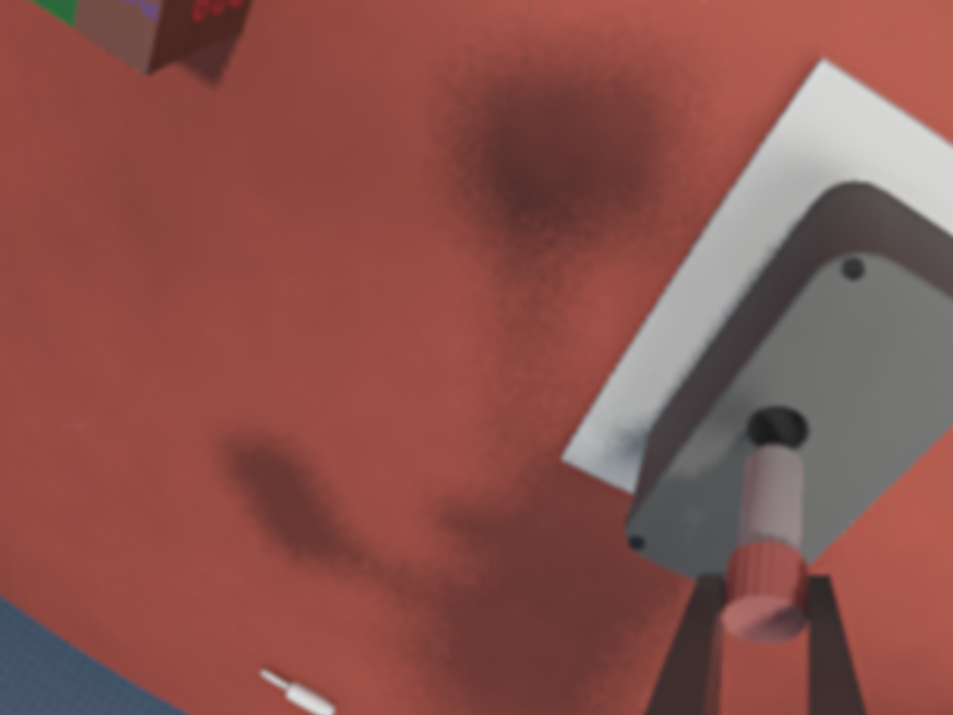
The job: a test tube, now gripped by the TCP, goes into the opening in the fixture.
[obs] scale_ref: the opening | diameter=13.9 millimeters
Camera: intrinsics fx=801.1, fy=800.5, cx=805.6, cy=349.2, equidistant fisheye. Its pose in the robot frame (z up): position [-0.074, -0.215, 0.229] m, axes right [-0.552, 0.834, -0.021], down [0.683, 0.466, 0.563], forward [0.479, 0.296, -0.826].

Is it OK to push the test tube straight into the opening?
Yes. It's lined up and straight, so slide it straight in.
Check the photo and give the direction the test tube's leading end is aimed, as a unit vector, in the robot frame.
[-0.01, -0.01, -1.00]
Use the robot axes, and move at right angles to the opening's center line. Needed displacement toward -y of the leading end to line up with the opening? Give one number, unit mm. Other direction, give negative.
0
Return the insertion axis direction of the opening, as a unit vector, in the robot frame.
[0.00, 0.00, -1.00]
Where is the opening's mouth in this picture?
(777, 430)
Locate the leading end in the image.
(774, 463)
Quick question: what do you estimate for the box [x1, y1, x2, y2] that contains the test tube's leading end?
[749, 444, 800, 481]
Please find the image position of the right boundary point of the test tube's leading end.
(800, 465)
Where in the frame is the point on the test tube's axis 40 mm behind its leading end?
(764, 615)
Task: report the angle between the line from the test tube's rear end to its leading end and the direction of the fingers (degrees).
1 degree
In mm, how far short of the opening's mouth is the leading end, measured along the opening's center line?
11 mm
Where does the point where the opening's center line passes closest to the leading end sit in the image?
(774, 463)
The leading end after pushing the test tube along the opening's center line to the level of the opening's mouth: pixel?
(777, 431)
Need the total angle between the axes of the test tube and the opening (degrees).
1 degree
